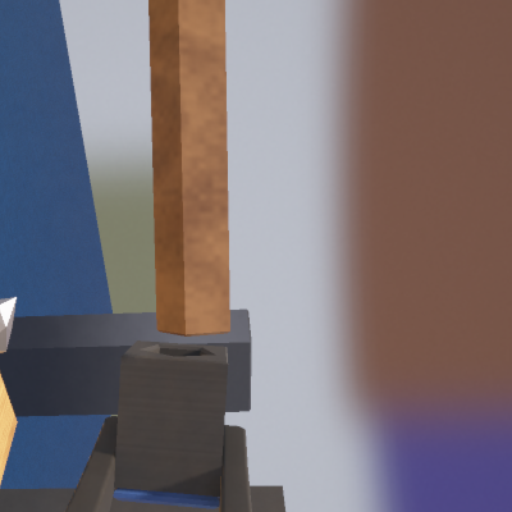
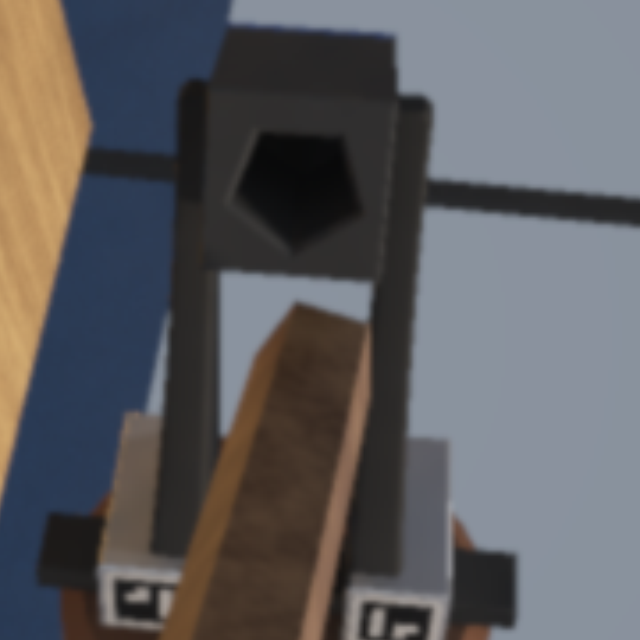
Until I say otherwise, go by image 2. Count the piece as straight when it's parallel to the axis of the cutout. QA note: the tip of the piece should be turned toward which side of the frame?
Left
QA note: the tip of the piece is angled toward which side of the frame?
Right
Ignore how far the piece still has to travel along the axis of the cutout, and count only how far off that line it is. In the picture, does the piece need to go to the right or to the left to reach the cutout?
It needs to go to the left.
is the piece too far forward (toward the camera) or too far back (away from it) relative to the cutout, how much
too far back, 19.5 mm
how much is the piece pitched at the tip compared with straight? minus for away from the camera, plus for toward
+2°
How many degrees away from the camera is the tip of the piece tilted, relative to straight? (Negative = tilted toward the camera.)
-2°
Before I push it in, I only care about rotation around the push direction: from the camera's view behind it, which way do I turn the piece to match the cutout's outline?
Counterclockwise
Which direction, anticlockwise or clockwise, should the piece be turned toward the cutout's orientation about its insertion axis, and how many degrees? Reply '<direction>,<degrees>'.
anticlockwise,12
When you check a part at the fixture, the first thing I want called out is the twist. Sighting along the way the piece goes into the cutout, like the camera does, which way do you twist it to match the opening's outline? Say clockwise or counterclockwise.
counterclockwise
